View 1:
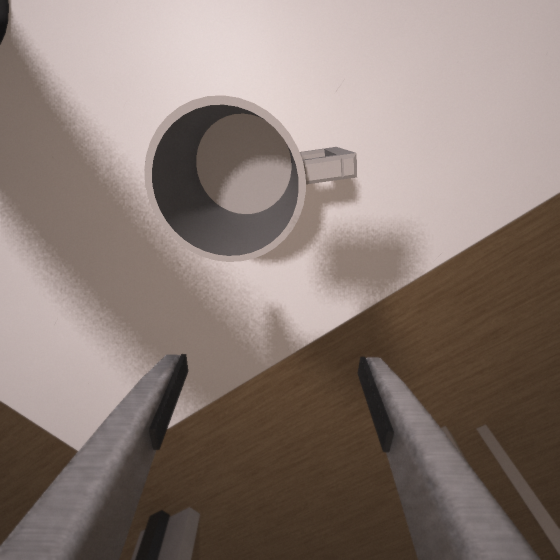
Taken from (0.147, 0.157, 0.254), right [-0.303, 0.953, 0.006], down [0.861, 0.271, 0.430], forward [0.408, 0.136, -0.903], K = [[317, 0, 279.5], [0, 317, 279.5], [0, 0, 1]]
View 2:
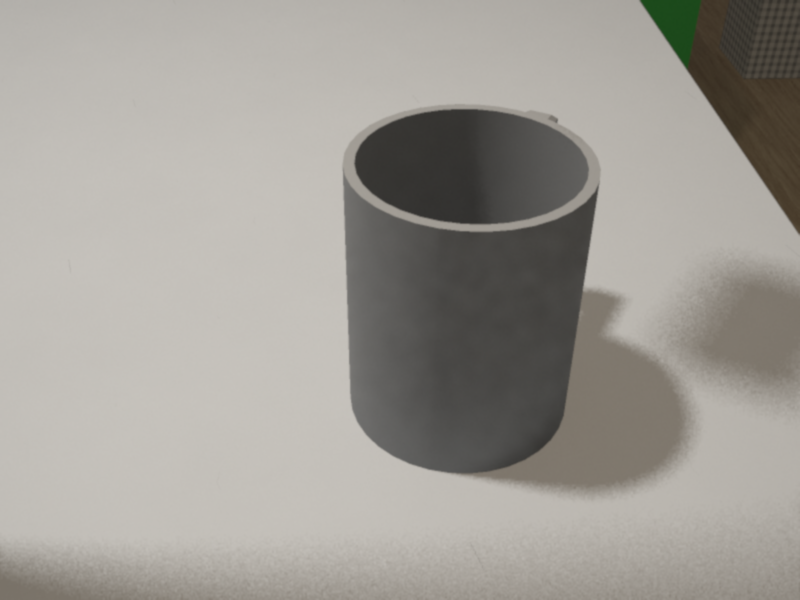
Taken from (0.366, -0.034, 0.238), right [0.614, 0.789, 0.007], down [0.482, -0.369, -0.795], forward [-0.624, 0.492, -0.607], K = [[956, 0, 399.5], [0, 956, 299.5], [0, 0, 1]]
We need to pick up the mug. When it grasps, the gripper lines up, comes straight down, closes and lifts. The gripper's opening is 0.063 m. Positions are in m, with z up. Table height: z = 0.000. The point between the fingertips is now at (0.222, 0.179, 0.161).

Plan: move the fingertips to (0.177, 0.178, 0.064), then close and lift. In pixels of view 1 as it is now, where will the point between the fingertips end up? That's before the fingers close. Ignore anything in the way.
(296, 194)

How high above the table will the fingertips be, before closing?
0.064 m

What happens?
It's held firmly, and lifts cleanly.
